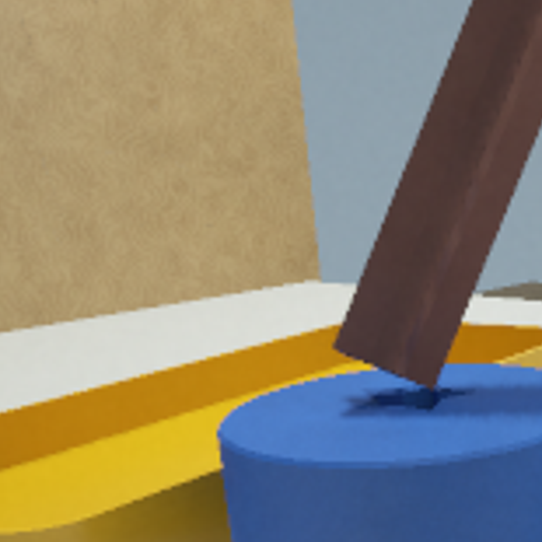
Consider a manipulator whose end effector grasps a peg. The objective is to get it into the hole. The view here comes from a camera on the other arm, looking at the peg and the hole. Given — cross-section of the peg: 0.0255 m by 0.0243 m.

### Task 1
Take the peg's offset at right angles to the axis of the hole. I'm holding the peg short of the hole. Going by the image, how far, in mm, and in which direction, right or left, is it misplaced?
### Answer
7 mm, left
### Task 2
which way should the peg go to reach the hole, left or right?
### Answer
right
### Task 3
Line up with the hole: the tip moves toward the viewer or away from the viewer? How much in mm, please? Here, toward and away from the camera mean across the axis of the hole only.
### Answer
Hard to tell from this view: probably between 2 mm toward and 13 mm away. I'd look again from closer, or from another side.
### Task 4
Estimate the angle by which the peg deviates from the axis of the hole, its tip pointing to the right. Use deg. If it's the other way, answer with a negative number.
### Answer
-27.1
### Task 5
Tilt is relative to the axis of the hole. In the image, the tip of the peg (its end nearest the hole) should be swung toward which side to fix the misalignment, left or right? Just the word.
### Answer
right
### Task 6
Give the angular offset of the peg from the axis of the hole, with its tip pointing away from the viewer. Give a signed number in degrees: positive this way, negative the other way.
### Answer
-13.8
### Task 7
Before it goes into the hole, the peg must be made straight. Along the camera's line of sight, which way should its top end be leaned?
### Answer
Toward the camera
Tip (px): (379, 368)
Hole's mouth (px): (411, 395)
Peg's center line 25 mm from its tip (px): (420, 265)
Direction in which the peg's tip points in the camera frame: [-0.38, 0.93, 0.03]
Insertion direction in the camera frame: [0.08, 0.96, 0.27]
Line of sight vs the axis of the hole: 76.3°
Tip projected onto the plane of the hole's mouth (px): (382, 399)
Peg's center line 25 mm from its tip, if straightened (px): (369, 257)
